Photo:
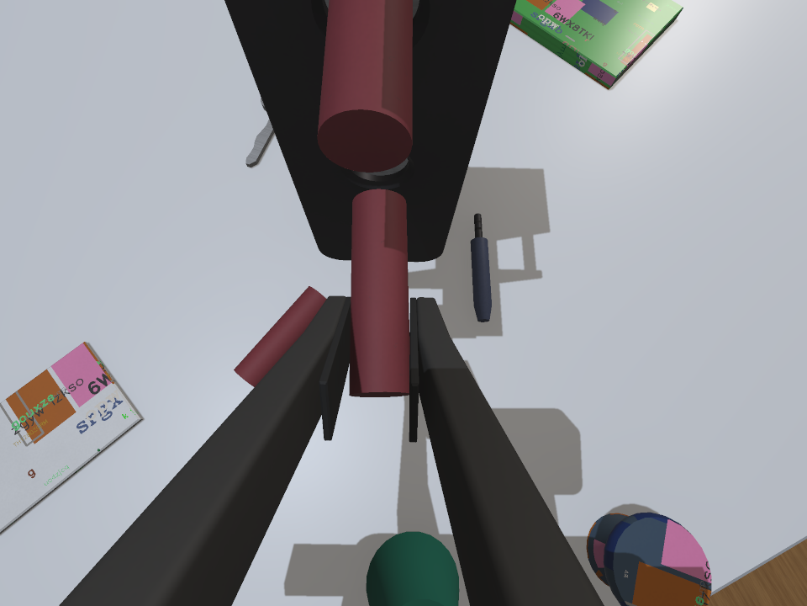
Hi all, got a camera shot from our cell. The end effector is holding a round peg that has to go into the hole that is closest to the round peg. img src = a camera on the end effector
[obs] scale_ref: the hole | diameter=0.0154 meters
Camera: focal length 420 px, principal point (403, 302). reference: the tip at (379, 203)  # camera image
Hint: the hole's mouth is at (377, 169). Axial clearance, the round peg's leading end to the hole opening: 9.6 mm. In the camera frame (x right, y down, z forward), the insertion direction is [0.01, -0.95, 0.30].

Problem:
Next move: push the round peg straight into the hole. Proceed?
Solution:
Yes. It's lined up and straight, so guide it straight in.
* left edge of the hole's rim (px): (346, 167)
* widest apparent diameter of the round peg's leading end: 54 px
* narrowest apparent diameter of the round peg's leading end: 28 px
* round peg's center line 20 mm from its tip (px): (379, 281)
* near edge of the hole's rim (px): (378, 149)
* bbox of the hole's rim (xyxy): [346, 149, 408, 186]
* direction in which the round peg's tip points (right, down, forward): [-0.02, -0.96, 0.29]
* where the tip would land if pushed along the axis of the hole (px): (380, 170)
